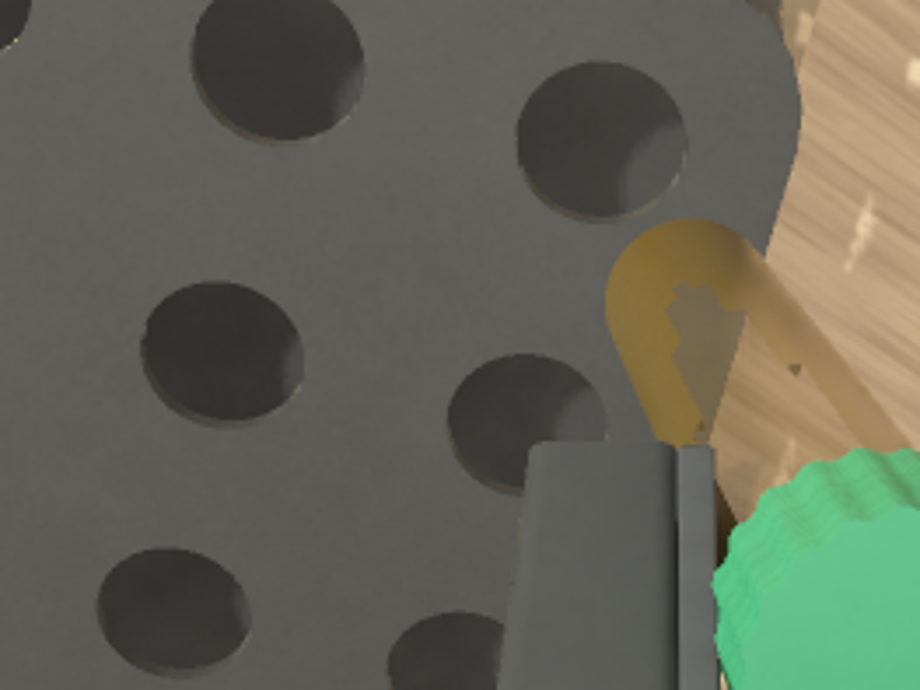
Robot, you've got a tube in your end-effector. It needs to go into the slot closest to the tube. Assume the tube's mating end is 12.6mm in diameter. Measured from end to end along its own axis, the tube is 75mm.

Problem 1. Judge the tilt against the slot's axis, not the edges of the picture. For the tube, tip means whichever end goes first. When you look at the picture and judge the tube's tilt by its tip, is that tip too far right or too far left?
The tip is too far left.
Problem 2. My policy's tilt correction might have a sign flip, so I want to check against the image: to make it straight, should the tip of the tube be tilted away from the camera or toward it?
The tip should be tilted toward the camera.
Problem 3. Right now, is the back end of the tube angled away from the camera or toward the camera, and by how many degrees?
Toward the camera, 11 degrees
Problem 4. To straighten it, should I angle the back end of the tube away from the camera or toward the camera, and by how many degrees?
Away from the camera, 11 degrees
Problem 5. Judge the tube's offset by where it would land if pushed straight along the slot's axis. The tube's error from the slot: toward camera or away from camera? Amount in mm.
Away from camera, 2 mm.
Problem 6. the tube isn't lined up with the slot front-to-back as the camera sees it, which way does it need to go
forward, toward the camera
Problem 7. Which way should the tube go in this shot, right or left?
It should go left.
